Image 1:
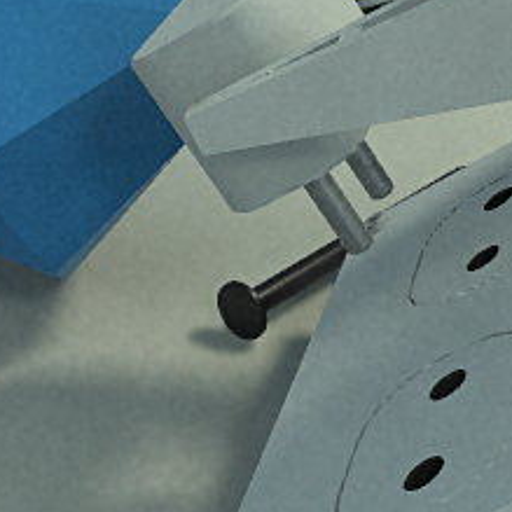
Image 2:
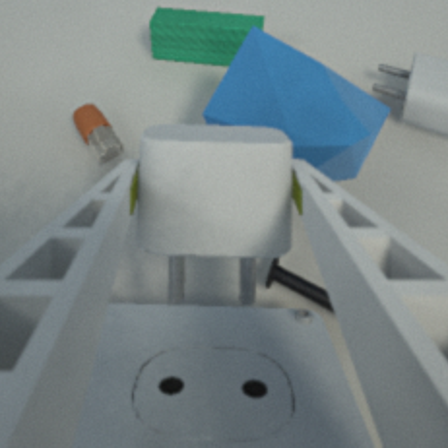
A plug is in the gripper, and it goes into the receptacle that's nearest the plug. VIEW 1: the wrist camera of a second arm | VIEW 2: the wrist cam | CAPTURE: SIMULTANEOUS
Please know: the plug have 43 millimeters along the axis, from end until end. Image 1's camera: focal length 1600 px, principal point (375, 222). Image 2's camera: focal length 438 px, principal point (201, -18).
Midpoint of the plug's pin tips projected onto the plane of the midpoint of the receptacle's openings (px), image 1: (412, 270)
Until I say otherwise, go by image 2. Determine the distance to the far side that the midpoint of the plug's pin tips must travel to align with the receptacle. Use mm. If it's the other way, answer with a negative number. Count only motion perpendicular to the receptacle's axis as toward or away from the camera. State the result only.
-15.1
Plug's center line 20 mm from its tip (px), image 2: (213, 220)
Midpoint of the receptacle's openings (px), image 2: (212, 387)
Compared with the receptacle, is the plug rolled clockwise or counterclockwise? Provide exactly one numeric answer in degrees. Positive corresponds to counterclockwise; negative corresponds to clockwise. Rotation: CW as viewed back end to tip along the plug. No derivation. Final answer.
2
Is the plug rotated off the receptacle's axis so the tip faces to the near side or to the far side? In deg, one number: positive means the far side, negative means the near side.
3
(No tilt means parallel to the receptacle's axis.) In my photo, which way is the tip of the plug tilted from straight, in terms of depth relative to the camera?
Away from the camera
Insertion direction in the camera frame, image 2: [-0.01, 0.98, -0.18]
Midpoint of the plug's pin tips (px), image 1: (373, 220)
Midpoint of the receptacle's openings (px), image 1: (491, 227)
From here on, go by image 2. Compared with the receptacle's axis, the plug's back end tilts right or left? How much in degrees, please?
1 deg right
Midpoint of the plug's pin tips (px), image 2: (211, 300)
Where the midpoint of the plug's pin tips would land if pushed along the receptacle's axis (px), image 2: (211, 345)
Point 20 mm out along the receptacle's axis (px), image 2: (213, 289)
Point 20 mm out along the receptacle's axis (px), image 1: (417, 126)
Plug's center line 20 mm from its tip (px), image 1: (304, 116)
